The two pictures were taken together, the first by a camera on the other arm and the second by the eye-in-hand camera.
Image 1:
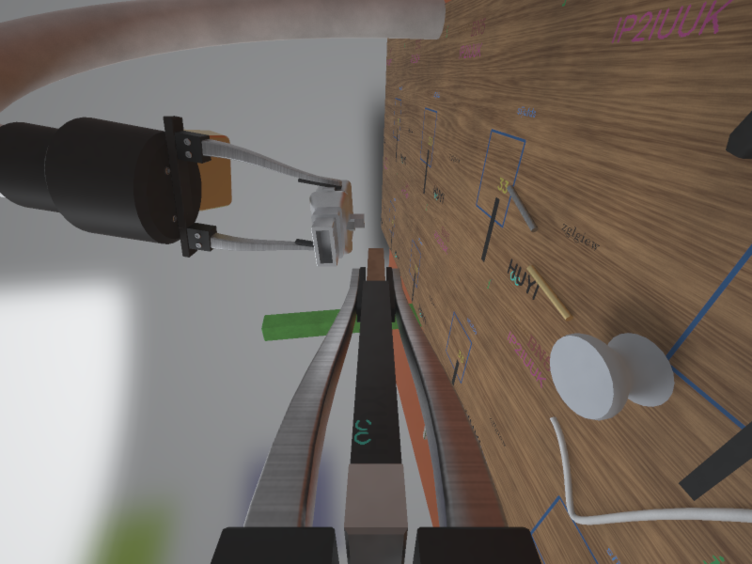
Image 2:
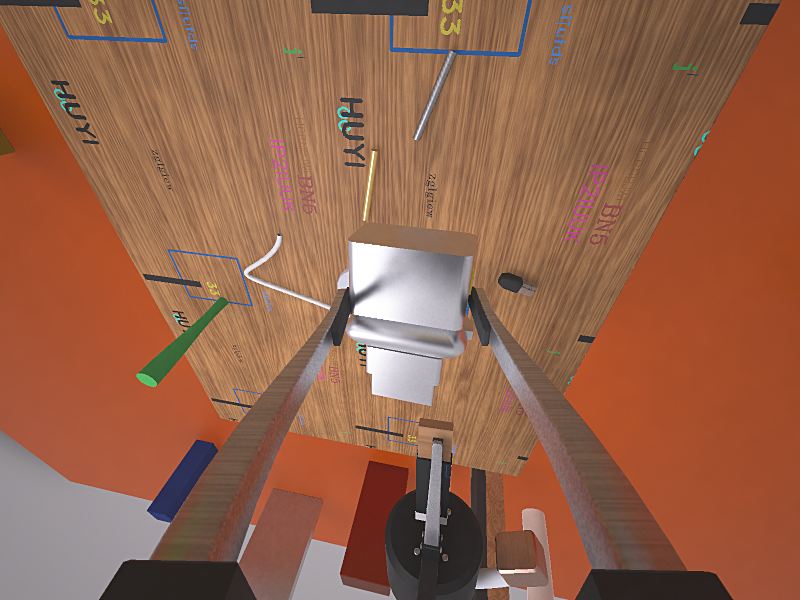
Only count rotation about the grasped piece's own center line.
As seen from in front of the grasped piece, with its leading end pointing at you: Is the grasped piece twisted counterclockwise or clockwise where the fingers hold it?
Counterclockwise
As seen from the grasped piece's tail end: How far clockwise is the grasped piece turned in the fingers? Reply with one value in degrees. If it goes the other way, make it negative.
+12
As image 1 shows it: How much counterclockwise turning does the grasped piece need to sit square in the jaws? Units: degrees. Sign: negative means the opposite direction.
-12
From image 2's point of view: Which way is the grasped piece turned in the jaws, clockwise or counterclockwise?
Clockwise
